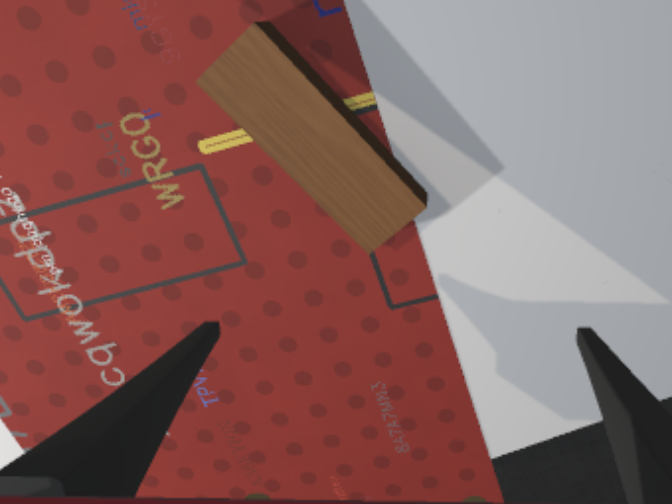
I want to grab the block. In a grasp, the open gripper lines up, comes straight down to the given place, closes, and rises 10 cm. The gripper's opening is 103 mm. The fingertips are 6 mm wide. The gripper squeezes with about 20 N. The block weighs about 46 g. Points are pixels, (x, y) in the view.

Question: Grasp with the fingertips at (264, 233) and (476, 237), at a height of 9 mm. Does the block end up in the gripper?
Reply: No
